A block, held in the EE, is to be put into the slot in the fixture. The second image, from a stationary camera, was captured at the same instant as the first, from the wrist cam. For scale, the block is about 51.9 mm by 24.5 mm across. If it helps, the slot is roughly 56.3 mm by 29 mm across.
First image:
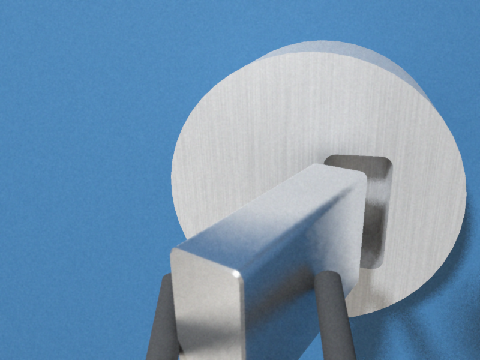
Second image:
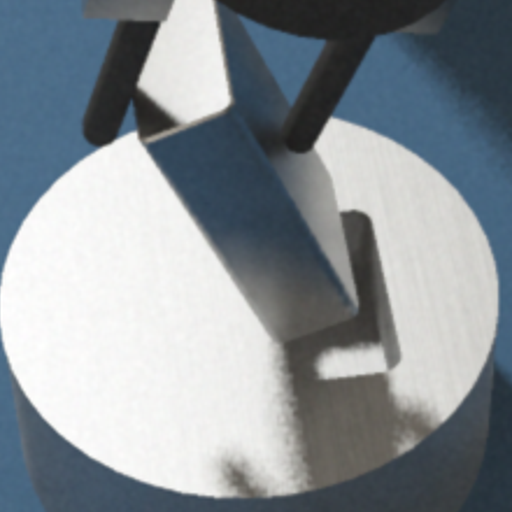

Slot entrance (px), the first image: (354,214)
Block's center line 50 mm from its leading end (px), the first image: (274,280)
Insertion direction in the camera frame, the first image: [0.26, -0.38, 0.89]
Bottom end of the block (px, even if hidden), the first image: (335,224)
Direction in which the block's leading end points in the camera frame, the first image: [0.58, -0.30, 0.76]
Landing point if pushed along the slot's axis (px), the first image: (336,209)
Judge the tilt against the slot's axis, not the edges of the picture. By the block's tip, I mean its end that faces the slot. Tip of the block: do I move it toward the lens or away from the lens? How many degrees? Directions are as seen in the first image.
Toward the lens, 2°
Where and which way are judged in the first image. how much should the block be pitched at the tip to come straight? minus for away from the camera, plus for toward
+2°
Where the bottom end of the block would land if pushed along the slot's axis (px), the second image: (303,291)
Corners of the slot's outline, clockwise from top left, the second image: (265,220), (369,207), (404,369), (295,382)
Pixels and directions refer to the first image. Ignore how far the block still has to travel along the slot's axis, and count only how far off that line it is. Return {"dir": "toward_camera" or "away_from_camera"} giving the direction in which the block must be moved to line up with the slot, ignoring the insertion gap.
{"dir": "away_from_camera"}
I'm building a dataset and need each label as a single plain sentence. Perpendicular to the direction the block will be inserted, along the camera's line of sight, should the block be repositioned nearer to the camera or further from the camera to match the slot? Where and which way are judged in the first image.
It should be repositioned further from the camera.
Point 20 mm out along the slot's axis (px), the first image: (353,236)
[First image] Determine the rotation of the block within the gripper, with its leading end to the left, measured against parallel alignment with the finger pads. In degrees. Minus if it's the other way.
-33
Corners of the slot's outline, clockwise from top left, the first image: (323,153), (394,157), (382,270), (319,263)
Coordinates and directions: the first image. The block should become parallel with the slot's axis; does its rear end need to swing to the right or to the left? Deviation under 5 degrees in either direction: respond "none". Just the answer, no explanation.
Right
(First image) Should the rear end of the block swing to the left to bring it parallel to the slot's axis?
No
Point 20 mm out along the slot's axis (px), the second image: (333,245)
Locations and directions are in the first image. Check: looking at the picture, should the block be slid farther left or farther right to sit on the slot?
Farther right
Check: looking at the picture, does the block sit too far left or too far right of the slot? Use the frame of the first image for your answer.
Too far left
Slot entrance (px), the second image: (333,292)
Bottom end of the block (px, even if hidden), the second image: (303,258)
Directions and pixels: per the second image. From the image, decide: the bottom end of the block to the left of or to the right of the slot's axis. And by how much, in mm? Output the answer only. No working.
Left, 8 mm
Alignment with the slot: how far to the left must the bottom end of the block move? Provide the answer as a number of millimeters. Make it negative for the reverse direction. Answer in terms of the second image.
-8
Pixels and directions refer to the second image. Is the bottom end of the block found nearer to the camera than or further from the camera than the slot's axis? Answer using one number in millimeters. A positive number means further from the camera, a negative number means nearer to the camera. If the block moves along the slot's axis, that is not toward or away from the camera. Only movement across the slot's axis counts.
0
